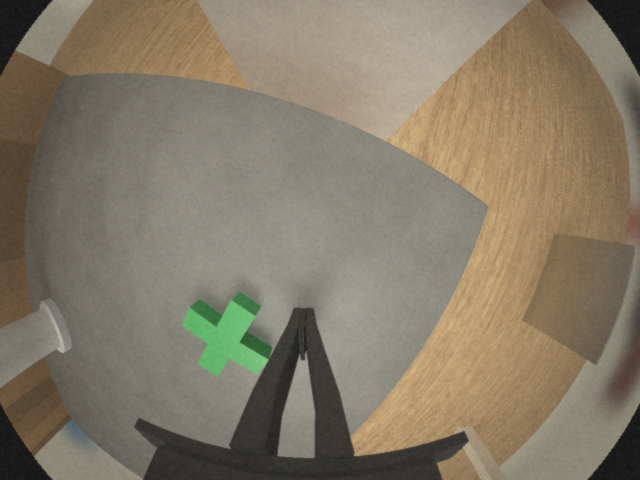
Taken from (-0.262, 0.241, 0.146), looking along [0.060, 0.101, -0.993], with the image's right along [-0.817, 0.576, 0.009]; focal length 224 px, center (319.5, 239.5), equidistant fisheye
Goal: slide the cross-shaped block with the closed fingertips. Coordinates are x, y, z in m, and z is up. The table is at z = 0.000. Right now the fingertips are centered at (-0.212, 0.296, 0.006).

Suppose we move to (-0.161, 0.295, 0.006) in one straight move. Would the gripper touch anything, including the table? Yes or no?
Yes

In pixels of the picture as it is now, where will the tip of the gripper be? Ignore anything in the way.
(251, 351)
